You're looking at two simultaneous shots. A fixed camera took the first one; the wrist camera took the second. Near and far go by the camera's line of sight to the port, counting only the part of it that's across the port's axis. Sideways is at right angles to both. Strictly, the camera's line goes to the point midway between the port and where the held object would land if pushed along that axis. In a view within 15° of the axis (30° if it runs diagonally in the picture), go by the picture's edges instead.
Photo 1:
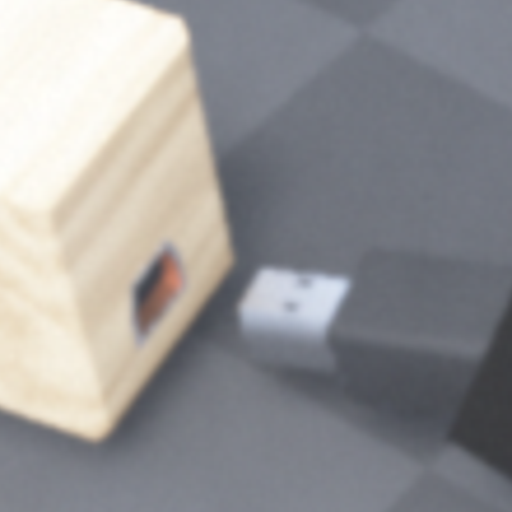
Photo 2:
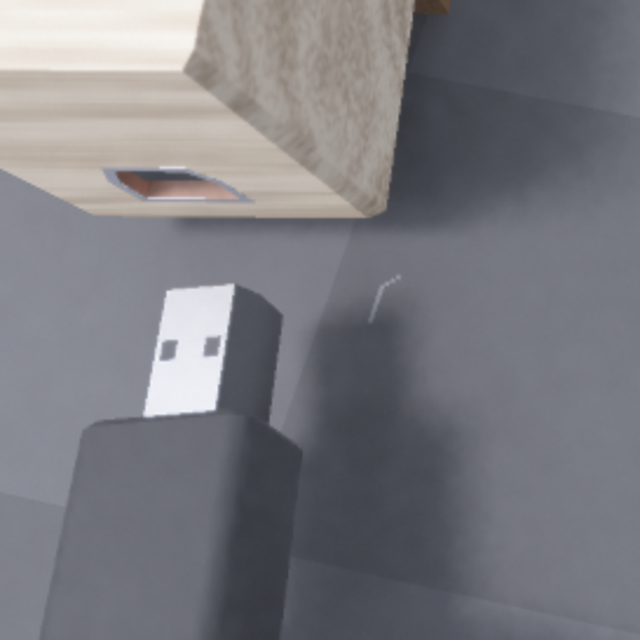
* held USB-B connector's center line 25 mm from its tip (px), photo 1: (471, 340)
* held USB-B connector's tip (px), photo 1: (258, 310)
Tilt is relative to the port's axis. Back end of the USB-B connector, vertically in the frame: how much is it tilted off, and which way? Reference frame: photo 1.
10°, up
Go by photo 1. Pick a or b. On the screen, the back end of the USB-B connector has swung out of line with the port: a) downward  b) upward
b
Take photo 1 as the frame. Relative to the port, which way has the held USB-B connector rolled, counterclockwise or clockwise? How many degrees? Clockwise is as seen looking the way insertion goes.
0°
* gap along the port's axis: 9.5 mm
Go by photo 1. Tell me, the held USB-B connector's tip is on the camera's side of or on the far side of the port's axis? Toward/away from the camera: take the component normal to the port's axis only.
far side
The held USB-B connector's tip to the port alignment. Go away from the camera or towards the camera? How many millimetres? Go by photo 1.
towards, 5.2 mm
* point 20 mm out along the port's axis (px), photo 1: (322, 348)
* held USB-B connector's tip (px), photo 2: (220, 301)
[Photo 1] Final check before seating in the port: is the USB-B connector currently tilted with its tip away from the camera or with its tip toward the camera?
It is tilted with its tip 4° away from the camera.
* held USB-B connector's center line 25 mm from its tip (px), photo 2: (172, 599)
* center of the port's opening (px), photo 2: (172, 185)
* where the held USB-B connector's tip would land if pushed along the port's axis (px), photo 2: (239, 197)
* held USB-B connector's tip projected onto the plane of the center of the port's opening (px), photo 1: (181, 283)
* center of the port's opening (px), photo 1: (156, 290)
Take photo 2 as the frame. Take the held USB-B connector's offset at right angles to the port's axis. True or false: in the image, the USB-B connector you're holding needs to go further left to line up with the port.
True
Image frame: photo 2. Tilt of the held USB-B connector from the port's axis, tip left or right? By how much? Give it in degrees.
left, 1°
